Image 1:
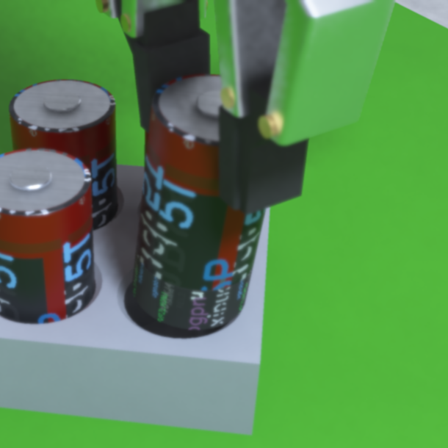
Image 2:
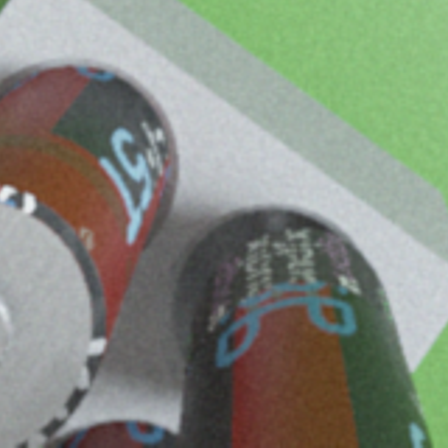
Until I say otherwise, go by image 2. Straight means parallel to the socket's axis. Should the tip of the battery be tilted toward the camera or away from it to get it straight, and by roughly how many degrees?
Toward the camera, 3.5°

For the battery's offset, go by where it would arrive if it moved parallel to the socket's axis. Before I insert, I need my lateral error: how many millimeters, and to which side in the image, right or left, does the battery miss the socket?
4 mm, right

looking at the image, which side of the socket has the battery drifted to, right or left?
right

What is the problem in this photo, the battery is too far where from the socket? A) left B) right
B

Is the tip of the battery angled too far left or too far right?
Too far left
